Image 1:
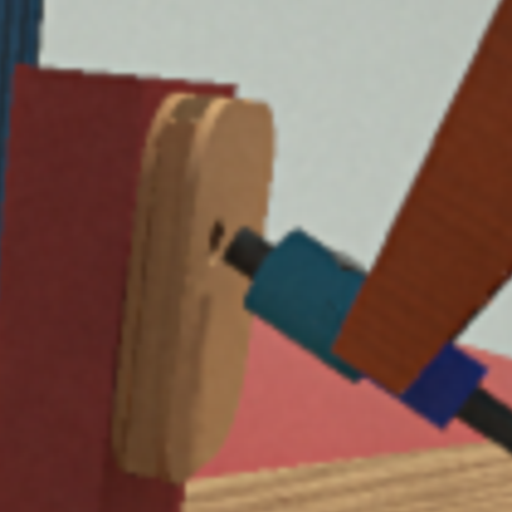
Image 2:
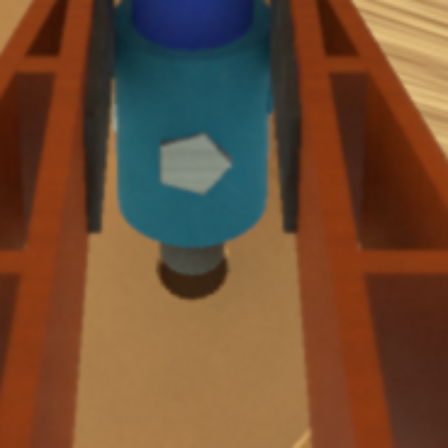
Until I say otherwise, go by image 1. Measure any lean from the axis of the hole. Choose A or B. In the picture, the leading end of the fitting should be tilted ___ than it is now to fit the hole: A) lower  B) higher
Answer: A
